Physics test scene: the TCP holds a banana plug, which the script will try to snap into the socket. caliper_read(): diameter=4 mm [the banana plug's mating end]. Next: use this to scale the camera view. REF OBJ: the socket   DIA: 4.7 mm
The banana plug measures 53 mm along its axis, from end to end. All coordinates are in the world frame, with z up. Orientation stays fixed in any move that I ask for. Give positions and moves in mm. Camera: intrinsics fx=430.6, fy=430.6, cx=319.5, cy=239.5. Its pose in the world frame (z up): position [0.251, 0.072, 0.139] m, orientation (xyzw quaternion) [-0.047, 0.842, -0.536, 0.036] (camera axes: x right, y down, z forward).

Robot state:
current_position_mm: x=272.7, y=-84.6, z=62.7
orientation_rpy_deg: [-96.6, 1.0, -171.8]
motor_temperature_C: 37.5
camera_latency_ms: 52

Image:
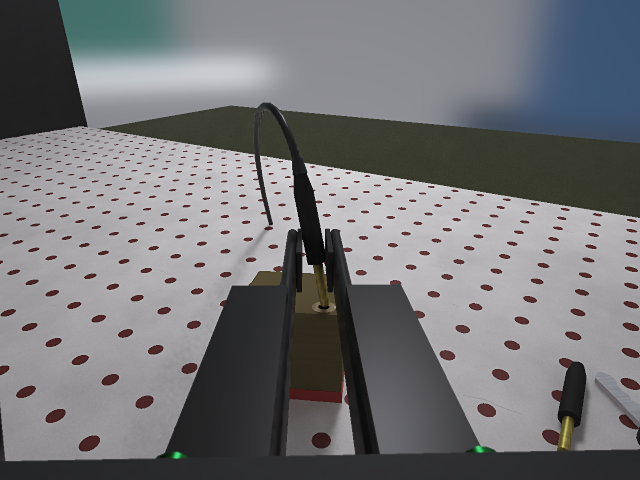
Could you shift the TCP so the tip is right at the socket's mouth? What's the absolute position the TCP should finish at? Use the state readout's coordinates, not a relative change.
x=273.7, y=-86.9, z=60.4
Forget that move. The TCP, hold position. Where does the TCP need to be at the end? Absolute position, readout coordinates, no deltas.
x=272.7, y=-84.6, z=62.7
